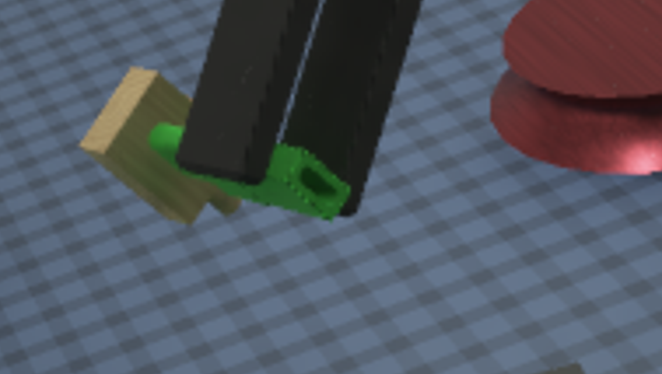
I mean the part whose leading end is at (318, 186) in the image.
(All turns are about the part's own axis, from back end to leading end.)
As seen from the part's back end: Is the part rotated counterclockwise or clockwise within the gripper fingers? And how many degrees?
Counterclockwise, 18°
